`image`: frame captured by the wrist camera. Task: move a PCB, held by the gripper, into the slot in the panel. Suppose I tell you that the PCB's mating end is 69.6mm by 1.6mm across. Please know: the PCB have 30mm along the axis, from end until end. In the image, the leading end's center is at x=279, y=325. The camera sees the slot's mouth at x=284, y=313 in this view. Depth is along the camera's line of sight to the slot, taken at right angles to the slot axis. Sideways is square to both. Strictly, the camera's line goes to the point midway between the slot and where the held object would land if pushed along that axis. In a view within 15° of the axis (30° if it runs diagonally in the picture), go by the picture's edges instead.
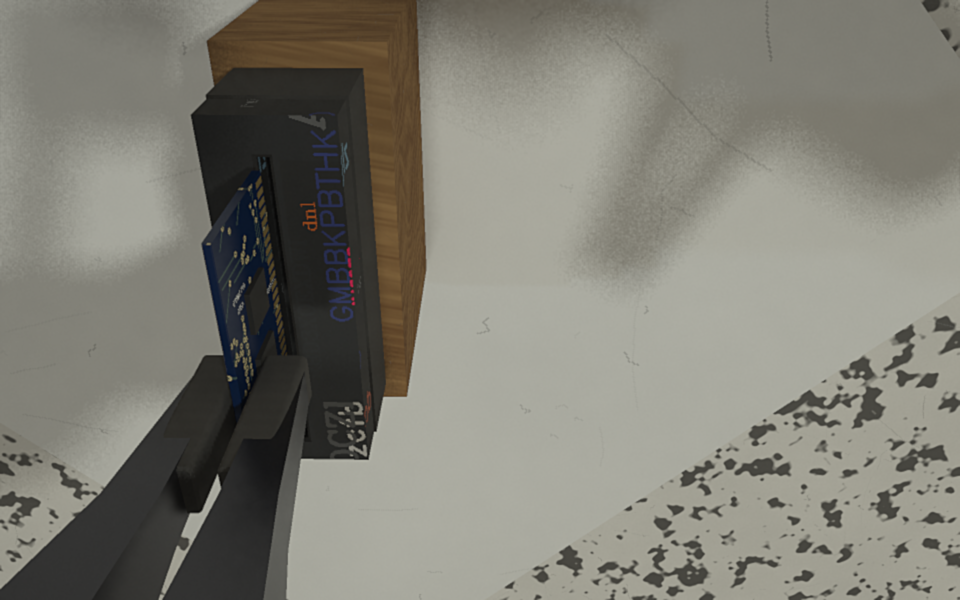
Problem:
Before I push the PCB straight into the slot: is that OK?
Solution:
Yes. It's lined up and straight, so push it straight in.
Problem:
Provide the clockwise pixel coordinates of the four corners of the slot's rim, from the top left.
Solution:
x=255, y=160, x=269, y=160, x=307, y=437, x=297, y=437
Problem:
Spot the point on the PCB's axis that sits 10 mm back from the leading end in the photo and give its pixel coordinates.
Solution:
x=267, y=353
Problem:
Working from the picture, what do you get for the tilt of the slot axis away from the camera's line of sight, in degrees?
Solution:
35
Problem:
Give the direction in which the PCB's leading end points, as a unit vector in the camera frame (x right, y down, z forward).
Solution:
[0.02, -0.52, 0.86]
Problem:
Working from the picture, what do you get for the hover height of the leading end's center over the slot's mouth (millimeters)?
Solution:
5
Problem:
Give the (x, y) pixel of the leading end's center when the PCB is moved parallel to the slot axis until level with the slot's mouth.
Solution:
x=285, y=312
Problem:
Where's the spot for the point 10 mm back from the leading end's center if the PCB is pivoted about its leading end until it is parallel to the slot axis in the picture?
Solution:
x=268, y=353
